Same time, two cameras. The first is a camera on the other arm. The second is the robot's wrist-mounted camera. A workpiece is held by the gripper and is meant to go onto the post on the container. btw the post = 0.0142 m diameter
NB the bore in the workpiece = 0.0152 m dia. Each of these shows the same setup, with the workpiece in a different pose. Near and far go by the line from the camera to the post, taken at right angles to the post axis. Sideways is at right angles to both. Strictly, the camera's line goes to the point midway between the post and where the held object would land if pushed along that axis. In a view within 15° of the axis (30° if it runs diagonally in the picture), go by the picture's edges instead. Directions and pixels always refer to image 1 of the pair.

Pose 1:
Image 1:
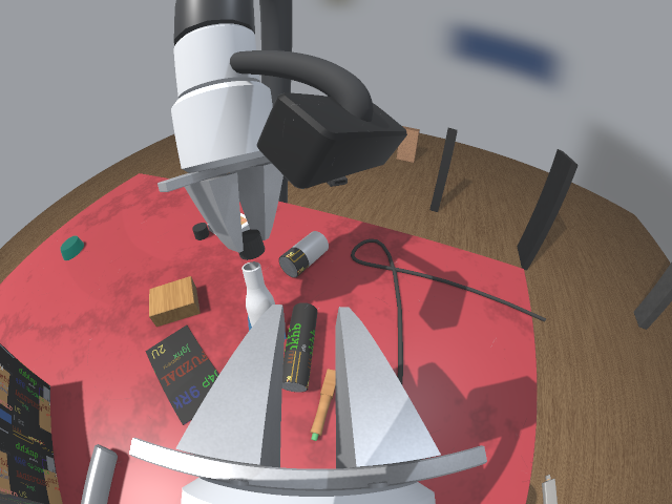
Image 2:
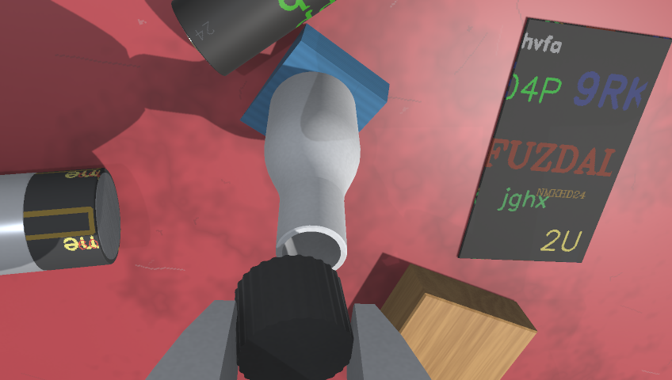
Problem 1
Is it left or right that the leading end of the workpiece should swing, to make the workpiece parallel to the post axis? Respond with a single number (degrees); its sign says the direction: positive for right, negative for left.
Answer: -7
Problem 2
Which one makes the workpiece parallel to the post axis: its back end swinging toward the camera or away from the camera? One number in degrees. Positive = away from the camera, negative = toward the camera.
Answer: 3
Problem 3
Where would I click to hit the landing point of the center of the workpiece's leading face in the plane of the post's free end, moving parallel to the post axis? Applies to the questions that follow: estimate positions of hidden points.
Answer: [254, 263]

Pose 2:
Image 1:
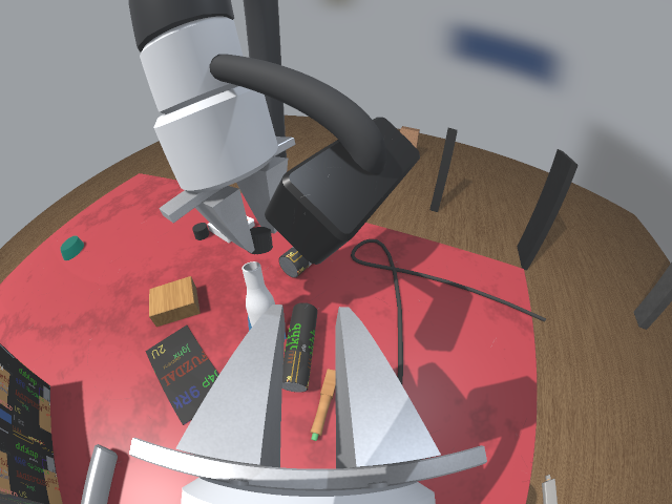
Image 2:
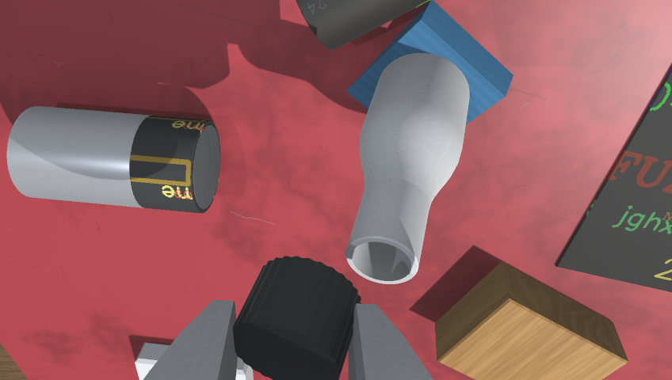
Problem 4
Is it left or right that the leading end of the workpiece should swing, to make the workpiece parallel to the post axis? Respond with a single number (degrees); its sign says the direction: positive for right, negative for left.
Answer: 2
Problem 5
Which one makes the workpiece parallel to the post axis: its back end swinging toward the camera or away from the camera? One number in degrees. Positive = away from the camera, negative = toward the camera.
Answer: -1
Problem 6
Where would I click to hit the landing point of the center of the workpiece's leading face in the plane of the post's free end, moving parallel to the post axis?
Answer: [262, 259]
